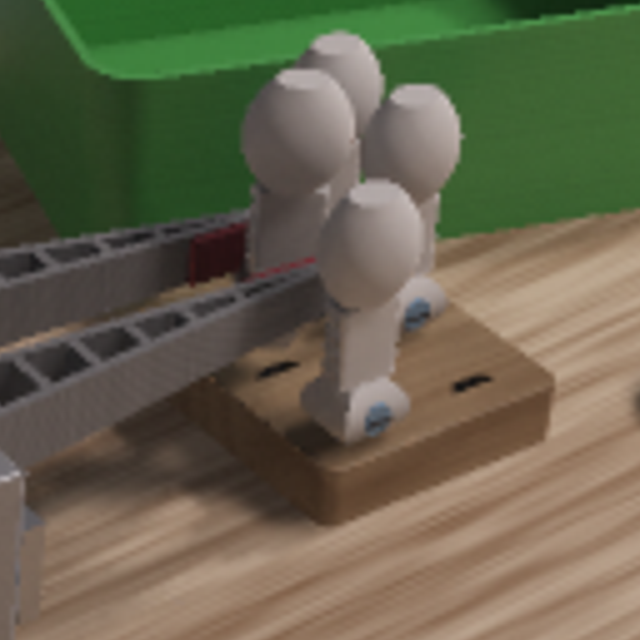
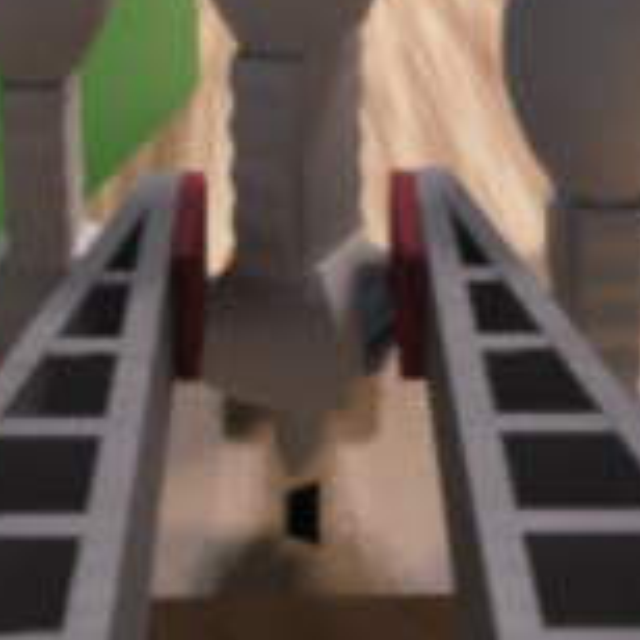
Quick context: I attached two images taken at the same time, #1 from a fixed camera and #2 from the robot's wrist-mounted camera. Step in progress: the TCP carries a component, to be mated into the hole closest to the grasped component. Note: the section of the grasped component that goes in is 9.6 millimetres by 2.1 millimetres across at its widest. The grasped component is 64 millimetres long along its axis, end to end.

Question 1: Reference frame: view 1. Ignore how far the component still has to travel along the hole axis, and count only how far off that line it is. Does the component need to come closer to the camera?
No.
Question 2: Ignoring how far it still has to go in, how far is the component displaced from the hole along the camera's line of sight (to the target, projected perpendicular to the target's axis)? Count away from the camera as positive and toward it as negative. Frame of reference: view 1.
-0.8 mm
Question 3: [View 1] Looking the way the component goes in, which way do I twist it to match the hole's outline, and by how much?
Counterclockwise, 25°
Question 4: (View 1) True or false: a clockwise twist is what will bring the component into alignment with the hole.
False
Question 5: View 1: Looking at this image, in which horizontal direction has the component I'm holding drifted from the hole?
To the left.
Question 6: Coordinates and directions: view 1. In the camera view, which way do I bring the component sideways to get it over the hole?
To the right
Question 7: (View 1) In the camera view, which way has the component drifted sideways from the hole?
To the left
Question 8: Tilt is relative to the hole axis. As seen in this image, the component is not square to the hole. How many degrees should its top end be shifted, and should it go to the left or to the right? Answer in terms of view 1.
2 degrees, to the left
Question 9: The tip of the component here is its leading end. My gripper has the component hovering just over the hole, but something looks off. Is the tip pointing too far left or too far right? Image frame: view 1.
Too far left.
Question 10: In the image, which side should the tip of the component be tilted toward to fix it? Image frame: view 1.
Right
